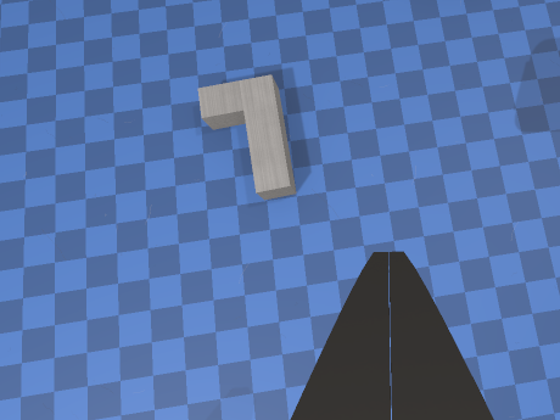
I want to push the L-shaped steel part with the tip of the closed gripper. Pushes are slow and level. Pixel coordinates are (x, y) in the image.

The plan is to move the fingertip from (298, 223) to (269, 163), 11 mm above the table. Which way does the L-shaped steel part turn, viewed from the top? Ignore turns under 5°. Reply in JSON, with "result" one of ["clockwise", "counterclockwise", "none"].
{"result": "none"}

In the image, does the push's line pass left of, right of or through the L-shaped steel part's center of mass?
Through it

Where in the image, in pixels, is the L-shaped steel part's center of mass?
(256, 129)

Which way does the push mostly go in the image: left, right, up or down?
up
